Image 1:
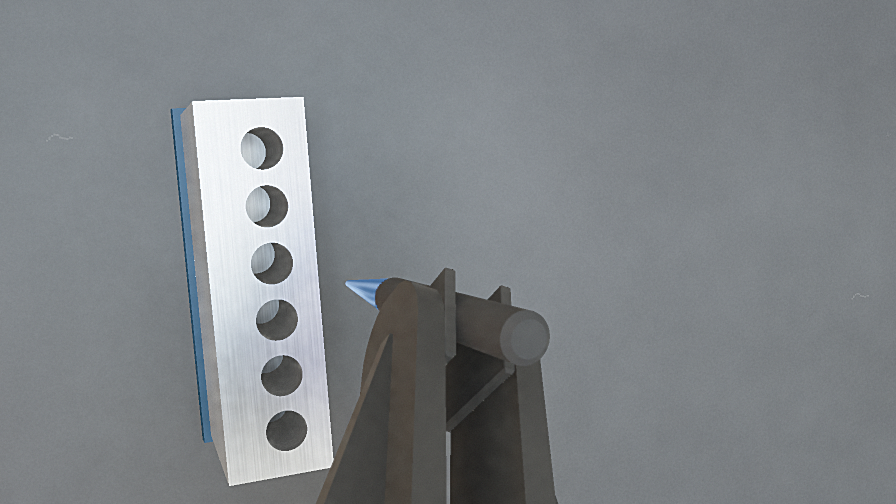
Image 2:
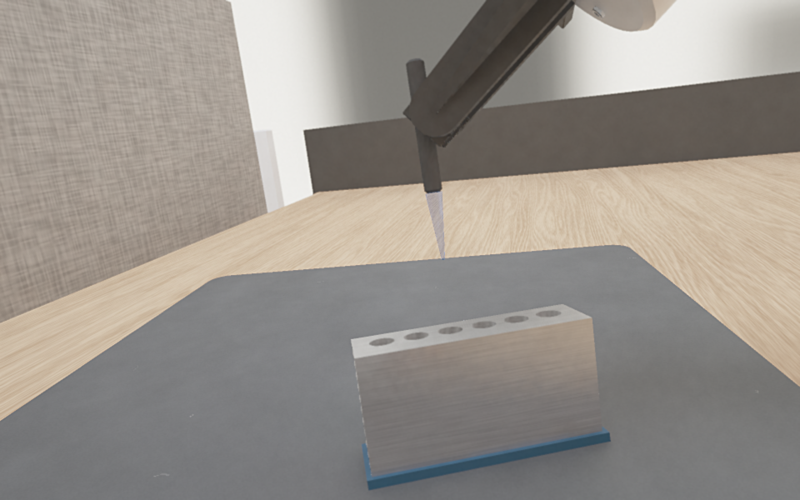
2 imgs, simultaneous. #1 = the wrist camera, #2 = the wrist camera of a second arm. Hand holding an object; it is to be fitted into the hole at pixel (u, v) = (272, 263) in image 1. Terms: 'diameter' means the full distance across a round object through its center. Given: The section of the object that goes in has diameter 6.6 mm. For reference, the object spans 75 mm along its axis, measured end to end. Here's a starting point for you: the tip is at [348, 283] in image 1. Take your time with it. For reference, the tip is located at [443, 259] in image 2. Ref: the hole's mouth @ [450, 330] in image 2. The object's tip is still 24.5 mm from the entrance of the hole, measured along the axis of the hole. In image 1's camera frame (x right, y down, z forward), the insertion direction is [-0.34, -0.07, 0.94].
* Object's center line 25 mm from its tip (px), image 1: [390, 296]
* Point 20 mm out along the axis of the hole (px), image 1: [287, 272]
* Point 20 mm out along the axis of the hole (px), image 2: [443, 277]
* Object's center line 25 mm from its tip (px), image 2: [434, 194]
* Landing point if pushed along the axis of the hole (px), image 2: [451, 321]
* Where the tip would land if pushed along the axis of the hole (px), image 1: [322, 271]
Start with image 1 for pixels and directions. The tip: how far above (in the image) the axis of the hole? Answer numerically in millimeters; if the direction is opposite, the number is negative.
-2.2
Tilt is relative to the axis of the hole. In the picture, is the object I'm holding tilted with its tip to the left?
Yes
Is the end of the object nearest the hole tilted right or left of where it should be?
left
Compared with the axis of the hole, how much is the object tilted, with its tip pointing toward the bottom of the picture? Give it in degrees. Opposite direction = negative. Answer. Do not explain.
0.8
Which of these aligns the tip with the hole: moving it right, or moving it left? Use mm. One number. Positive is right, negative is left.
-11.3
